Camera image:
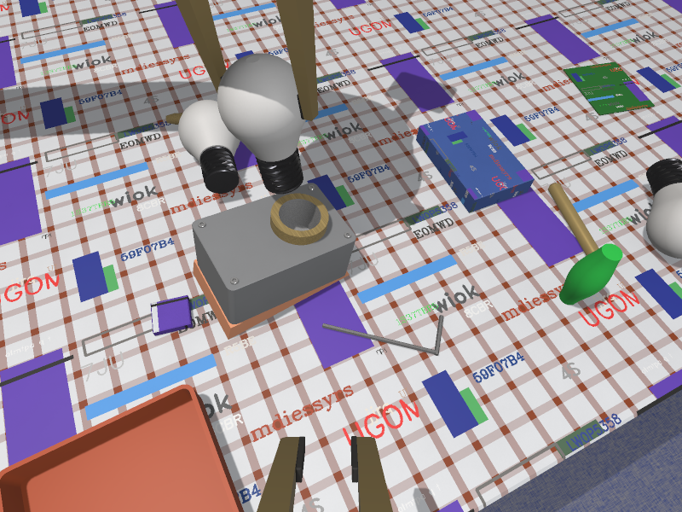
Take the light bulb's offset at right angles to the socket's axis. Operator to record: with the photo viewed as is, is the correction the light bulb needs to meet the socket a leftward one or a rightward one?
Rightward

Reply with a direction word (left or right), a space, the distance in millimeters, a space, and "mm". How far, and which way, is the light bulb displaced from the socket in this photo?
left 12.3 mm

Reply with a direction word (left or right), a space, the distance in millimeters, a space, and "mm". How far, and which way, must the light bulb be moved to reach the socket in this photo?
right 12.3 mm

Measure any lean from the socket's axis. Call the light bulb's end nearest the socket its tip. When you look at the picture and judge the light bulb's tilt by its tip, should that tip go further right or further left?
The tip should go further left.

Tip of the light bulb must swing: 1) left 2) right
1

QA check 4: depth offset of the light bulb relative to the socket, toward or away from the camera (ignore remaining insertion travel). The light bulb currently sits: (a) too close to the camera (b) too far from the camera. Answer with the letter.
b

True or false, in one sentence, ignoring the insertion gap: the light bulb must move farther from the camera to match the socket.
False, it must not move farther from the camera.

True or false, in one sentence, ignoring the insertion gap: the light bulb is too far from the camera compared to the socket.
True, it is too far from the camera.

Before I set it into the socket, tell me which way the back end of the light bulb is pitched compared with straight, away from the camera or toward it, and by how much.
Away from the camera by 3°

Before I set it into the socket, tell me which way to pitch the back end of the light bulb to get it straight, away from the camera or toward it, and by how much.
Toward the camera by 3°

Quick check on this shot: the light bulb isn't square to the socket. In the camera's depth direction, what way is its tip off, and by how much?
Toward the camera, 3°
